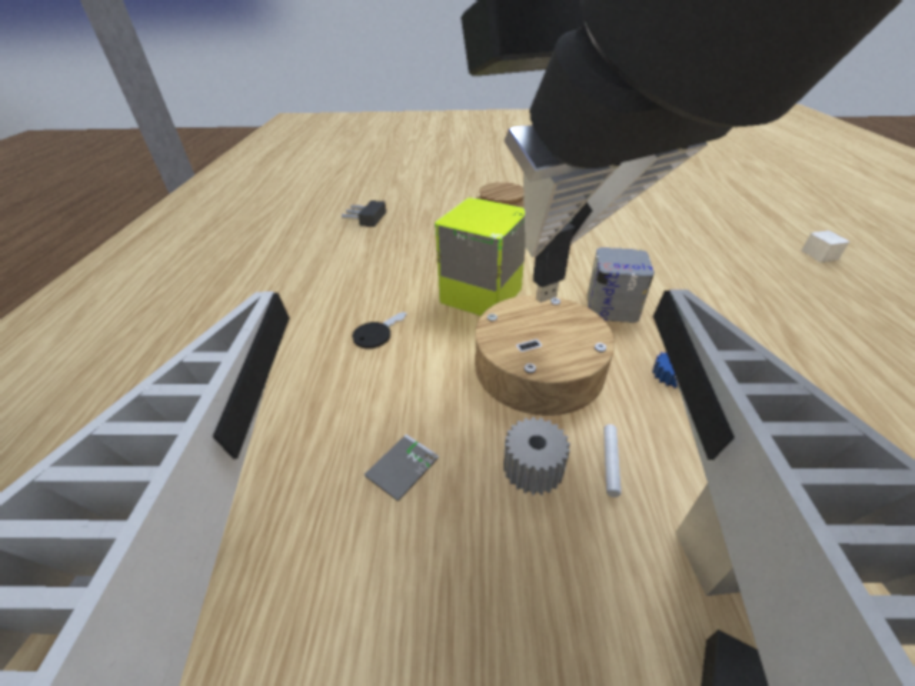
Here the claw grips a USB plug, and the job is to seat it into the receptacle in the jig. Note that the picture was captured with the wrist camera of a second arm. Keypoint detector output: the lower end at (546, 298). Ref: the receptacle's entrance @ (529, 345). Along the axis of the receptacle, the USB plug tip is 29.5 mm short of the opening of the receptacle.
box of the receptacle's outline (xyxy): [517, 340, 540, 350]
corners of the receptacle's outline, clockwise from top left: (517, 345), (536, 340), (540, 345), (521, 350)
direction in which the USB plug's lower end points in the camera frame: [0.02, 0.76, 0.65]
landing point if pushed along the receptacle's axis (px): (540, 338)
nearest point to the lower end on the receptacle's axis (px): (533, 304)
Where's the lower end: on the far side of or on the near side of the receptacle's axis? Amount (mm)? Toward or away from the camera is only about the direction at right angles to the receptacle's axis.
far side, 7.5 mm
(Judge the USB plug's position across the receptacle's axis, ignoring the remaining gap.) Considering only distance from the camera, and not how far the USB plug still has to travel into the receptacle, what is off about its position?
It is too far from the camera
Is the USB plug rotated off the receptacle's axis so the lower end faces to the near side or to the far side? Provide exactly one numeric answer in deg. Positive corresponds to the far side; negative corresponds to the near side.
0
